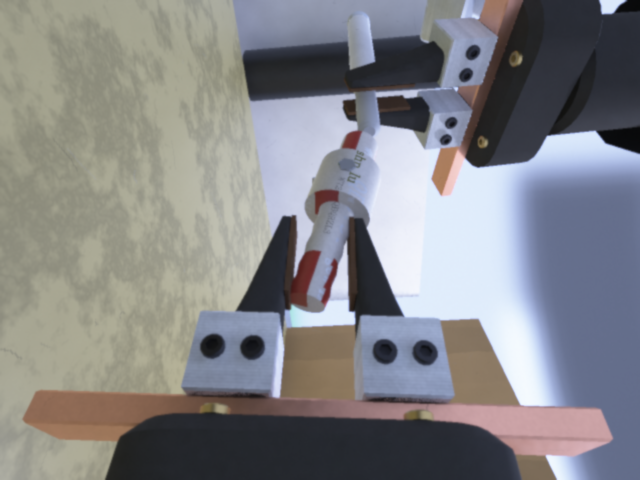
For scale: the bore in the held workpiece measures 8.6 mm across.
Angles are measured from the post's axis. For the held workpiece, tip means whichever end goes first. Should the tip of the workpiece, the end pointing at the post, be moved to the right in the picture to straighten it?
No

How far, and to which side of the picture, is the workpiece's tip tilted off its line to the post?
15° to the right

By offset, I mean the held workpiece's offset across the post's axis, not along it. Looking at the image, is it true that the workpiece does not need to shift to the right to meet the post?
No

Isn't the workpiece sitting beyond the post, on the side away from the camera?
Yes

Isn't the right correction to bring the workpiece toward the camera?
Yes

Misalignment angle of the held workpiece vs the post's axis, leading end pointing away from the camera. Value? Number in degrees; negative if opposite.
-2

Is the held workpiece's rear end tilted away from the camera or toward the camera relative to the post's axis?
away
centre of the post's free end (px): (369, 132)
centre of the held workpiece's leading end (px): (359, 145)
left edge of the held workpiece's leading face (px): (342, 144)
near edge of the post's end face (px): (368, 126)
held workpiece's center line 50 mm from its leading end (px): (319, 264)
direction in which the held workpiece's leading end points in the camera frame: [0.28, -0.78, 0.57]
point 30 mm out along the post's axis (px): (375, 190)
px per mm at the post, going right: 2.9
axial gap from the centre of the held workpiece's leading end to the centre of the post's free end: 4.7 mm
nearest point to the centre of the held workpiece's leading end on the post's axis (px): (370, 140)
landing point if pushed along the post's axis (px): (359, 137)
